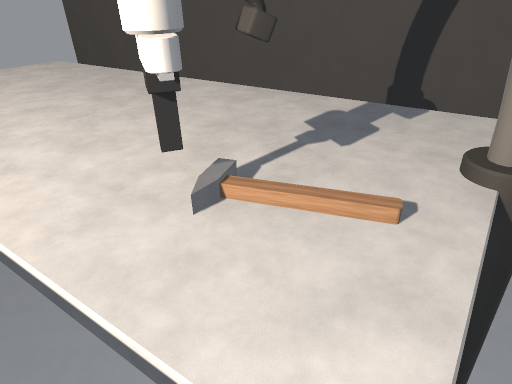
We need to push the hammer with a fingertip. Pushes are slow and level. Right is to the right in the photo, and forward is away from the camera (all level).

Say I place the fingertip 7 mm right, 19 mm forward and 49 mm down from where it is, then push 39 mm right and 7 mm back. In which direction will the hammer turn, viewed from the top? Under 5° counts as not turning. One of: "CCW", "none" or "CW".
none
